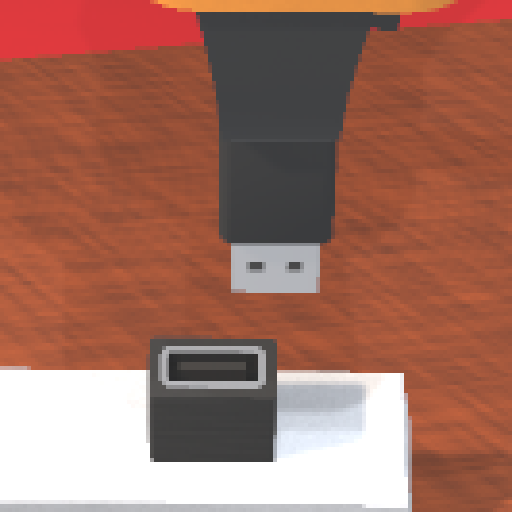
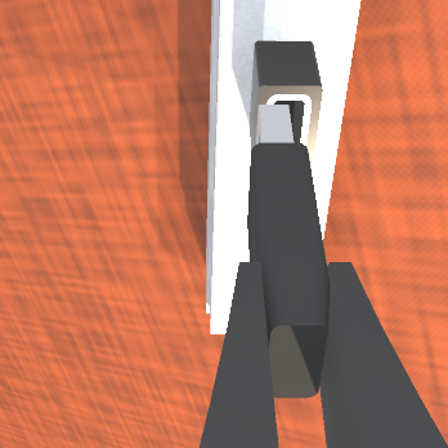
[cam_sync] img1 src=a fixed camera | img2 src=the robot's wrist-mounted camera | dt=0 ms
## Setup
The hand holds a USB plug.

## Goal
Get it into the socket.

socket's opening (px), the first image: (213, 367)
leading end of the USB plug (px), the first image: (274, 280)
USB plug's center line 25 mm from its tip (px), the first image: (277, 161)
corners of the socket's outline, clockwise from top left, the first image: (168, 352), (258, 353), (258, 382), (167, 381)
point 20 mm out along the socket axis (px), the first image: (213, 277)
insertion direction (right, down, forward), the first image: [-0.06, 0.57, 0.82]
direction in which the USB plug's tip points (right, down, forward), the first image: [-0.06, 0.57, 0.82]
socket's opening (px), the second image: (286, 133)
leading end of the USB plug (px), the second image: (271, 138)
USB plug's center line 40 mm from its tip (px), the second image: (292, 332)
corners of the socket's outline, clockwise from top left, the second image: (274, 100), (305, 100), (297, 164), (268, 163)
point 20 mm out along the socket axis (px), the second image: (296, 205)
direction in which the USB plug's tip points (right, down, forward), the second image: [0.00, -0.71, 0.70]
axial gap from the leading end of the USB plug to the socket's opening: 14 mm
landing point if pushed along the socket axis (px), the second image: (265, 89)
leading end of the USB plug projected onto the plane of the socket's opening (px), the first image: (272, 344)
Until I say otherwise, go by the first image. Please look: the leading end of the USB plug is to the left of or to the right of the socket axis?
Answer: right
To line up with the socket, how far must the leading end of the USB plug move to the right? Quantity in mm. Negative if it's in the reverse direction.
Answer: -8
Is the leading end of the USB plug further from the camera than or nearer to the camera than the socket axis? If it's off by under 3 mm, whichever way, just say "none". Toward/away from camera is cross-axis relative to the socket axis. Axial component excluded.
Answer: further
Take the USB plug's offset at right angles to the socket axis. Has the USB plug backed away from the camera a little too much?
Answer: Yes
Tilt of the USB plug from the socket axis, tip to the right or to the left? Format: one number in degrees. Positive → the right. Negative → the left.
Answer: 0
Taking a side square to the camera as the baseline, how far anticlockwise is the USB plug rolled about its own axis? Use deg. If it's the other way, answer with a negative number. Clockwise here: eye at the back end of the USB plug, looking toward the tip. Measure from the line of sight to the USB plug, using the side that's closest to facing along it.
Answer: 2
